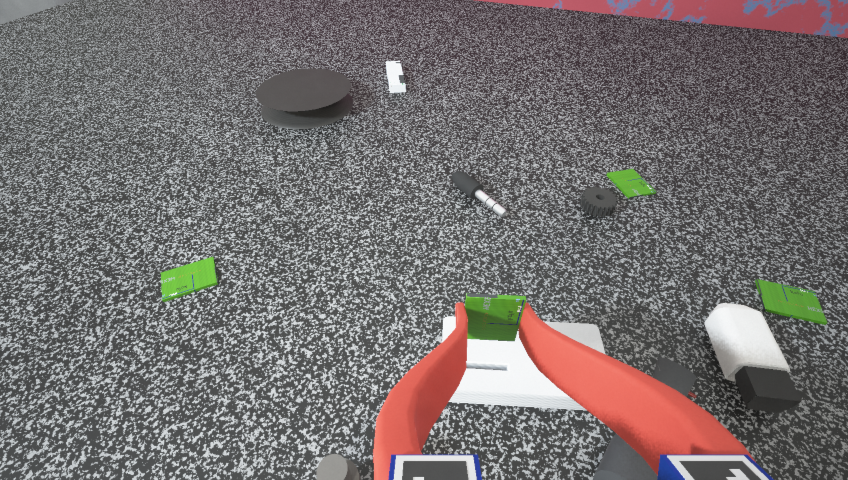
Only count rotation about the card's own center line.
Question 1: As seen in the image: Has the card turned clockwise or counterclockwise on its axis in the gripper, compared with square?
Clockwise

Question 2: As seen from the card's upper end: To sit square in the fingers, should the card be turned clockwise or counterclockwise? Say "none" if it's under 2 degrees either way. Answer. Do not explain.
Counterclockwise
